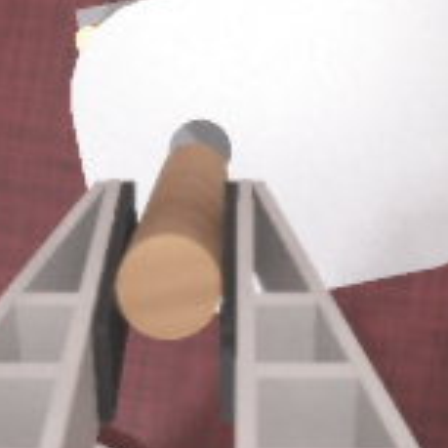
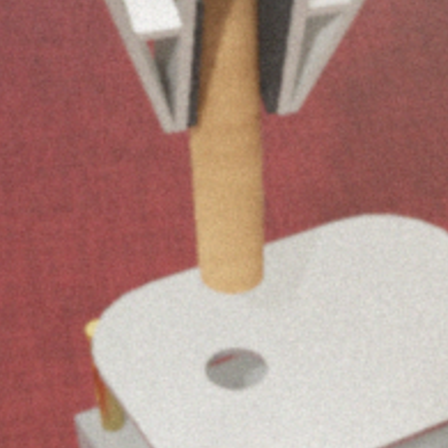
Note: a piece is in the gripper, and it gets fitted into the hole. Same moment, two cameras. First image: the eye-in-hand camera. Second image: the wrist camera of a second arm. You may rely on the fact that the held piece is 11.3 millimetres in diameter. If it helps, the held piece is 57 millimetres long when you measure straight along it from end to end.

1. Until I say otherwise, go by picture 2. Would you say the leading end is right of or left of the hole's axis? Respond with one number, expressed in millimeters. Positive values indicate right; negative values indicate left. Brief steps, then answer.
Leading end at (232, 273), hole at (236, 368)
Gap along the axis ≈ 22.7 mm
Pushed straight in, it lands at (236, 369)
Its miss has a component of 0.4 px right
Scale that way ≈ 5.35 px/mm
Offset = 0.4 / 5.35 = 0.1 mm
Answer: 0.1

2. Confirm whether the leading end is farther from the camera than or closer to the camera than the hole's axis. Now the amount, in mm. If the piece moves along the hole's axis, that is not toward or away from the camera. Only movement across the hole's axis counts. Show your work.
Leading end at (232, 273), hole at (236, 368)
Gap along the axis ≈ 22.7 mm
Pushed straight in, it lands at (236, 369)
Its miss has a component of 0.9 px closer to the camera
Scale that way ≈ 3.59 px/mm
Offset = 0.9 / 3.59 = 0.3 mm
Answer: 0.3 mm closer
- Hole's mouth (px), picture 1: (200, 150)
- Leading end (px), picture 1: (194, 176)
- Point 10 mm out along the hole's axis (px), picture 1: (197, 160)
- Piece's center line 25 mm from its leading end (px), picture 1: (185, 213)
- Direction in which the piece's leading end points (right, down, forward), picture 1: [0.00, -0.01, 1.00]
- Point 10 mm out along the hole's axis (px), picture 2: (234, 327)
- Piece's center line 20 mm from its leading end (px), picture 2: (227, 177)
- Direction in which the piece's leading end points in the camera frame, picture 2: [-0.05, 0.64, 0.77]
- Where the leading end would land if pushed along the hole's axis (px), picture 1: (200, 151)

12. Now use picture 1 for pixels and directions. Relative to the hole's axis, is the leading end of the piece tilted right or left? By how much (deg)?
0 degrees
